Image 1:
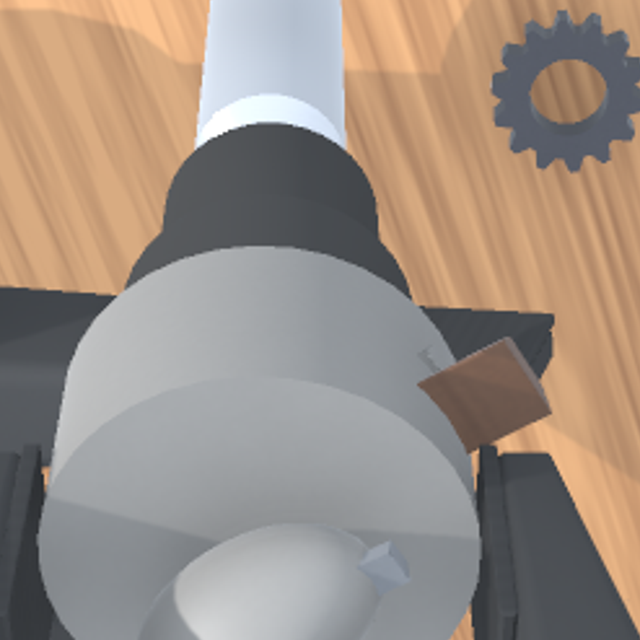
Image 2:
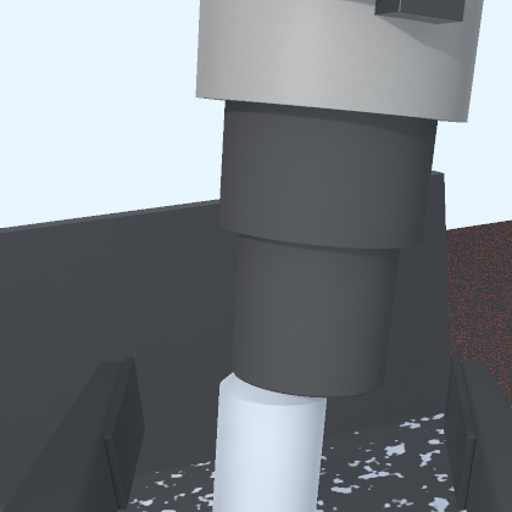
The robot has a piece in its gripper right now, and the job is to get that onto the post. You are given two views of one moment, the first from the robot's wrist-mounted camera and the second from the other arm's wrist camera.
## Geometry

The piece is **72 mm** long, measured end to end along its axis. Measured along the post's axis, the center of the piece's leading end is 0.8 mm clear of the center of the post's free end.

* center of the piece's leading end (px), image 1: (271, 219)
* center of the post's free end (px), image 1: (269, 173)
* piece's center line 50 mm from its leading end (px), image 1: (261, 508)
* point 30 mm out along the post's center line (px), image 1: (264, 328)
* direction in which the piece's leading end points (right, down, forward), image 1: [0.00, -0.63, 0.78]
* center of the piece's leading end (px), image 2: (308, 374)
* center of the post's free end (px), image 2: (274, 375)
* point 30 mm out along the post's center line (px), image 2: (290, 167)
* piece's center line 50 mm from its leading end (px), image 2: (340, 7)
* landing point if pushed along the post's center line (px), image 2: (307, 379)
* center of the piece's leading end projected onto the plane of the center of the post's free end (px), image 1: (271, 215)

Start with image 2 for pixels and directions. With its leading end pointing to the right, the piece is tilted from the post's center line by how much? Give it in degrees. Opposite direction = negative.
0

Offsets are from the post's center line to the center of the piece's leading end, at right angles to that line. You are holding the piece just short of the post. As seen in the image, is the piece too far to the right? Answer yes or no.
Yes

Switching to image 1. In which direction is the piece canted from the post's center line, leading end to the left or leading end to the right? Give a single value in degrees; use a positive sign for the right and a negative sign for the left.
0
